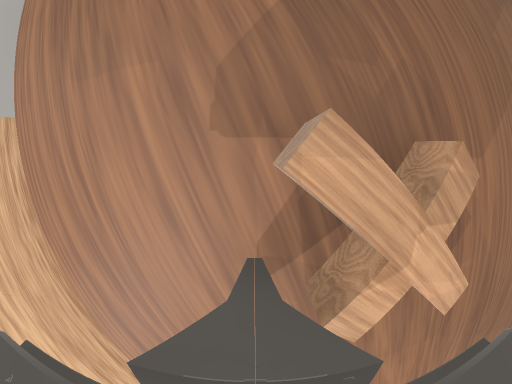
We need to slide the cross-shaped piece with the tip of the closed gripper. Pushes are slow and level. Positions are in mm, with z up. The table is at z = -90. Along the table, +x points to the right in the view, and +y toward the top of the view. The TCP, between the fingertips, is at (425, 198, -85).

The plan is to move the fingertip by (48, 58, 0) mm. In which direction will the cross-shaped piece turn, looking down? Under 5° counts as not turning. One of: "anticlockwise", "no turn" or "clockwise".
clockwise
